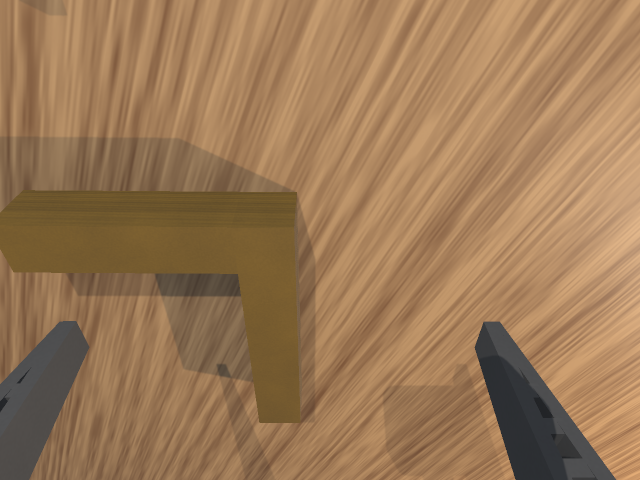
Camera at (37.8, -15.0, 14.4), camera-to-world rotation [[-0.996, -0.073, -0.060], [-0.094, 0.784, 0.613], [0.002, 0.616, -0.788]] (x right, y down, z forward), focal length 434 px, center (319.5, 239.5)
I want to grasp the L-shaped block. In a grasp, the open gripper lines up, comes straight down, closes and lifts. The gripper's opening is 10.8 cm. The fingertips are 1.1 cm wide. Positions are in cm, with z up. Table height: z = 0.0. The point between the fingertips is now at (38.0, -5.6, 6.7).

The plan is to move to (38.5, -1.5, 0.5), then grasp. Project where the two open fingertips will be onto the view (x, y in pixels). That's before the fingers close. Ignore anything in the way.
(152, 285) and (397, 285)

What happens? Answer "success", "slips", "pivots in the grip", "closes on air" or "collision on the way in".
success

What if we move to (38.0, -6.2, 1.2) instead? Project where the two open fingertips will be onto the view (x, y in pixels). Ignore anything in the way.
(143, 207) and (440, 207)

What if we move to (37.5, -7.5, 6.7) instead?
(84, 285) and (522, 286)

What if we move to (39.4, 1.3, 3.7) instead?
(118, 383) and (373, 383)

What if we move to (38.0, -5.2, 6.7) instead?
(86, 343) and (474, 343)

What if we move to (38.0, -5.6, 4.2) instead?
(115, 274) and (456, 274)
